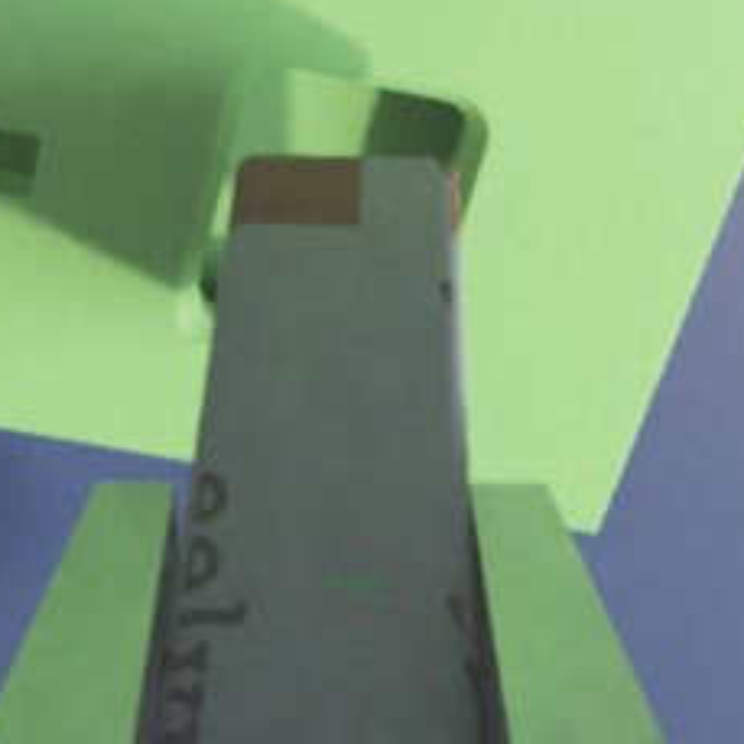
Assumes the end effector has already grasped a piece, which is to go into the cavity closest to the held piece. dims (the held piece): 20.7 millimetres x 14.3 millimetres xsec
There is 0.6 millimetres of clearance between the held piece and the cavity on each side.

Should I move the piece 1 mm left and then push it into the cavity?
Not yet. Tilt the piece's tail end 2° right and 2° closer to the camera, pivoting on its tip. Turn it 13° clockwise, as seen from its tail end. Then make that move, and guide it straight in.

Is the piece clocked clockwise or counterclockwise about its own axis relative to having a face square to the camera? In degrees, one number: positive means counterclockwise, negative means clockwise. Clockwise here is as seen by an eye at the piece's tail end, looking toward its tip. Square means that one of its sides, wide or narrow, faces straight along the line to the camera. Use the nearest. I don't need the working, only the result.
2
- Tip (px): (345, 281)
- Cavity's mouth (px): (327, 224)
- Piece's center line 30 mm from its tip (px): (326, 654)
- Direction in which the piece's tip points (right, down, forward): [0.04, -0.49, 0.87]
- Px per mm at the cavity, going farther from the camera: 11.8
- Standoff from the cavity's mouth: 7 mm
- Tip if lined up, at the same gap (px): (328, 285)
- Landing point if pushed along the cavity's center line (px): (344, 221)
